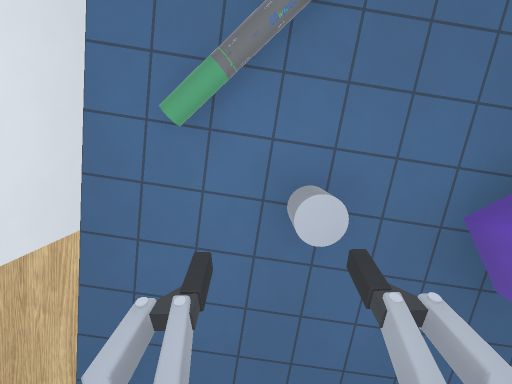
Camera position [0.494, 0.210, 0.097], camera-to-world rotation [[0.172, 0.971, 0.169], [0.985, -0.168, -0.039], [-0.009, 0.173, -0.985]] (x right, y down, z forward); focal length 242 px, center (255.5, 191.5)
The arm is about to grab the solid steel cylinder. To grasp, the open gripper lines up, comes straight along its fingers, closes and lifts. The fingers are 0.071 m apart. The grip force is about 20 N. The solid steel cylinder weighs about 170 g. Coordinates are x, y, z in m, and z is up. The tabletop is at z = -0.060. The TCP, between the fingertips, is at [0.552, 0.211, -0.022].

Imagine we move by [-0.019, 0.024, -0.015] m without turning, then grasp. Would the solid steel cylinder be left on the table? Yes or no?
No

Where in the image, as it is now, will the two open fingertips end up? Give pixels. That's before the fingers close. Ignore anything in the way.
[250, 212] and [376, 209]
